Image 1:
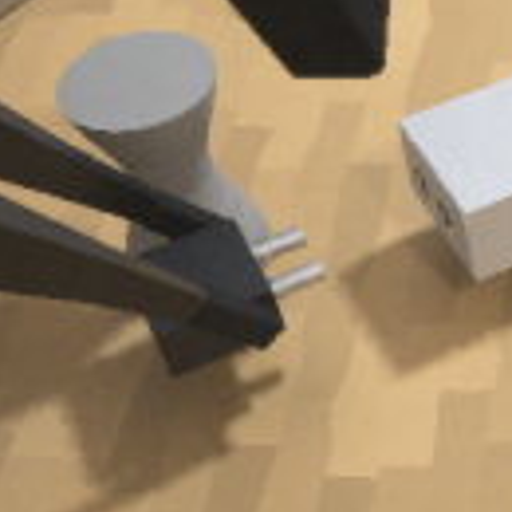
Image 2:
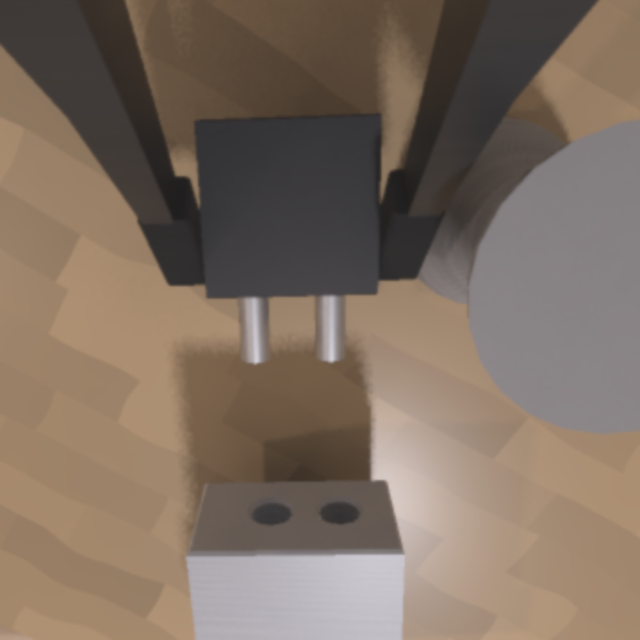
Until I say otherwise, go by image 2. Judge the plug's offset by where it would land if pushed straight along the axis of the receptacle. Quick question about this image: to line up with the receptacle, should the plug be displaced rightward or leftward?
It should be displaced rightward.
